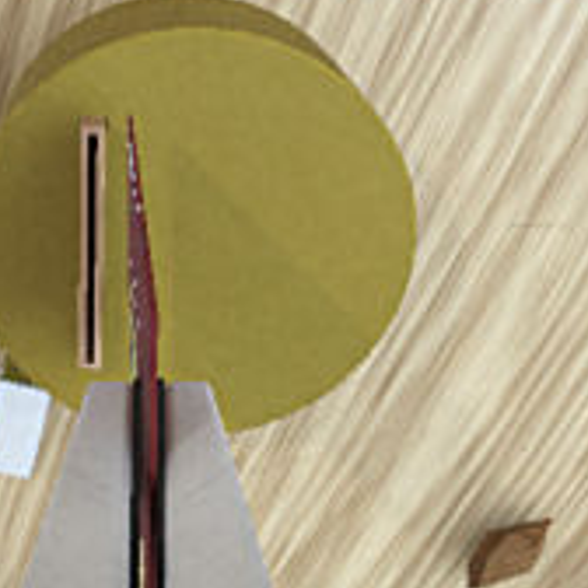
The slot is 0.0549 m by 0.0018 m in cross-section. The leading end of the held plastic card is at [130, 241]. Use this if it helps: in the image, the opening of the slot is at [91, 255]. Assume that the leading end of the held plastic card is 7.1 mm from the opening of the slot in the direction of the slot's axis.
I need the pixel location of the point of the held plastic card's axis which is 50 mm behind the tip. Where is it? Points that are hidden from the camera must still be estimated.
[140, 364]
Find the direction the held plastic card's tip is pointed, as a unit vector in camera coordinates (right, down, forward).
[-0.03, -0.53, 0.85]
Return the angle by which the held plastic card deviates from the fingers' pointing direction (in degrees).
5.2°
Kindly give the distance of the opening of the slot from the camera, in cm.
20.3 cm
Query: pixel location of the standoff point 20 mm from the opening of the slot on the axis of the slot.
[88, 299]
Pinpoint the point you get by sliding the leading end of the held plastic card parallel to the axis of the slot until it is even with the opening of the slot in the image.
[130, 227]
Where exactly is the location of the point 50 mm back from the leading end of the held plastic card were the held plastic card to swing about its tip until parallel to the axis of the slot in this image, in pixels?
[132, 374]
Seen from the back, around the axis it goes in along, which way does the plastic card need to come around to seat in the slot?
Clockwise
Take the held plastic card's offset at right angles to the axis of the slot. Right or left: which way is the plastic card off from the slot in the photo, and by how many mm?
Right, 8.1 mm
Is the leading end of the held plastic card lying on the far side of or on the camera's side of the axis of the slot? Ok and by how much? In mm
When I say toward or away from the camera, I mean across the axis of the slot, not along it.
Camera's side, 6.8 mm
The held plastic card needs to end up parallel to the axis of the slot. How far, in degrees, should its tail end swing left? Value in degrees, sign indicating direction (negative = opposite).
1.5
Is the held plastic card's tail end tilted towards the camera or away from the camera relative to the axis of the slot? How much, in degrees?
Towards, 2.3°
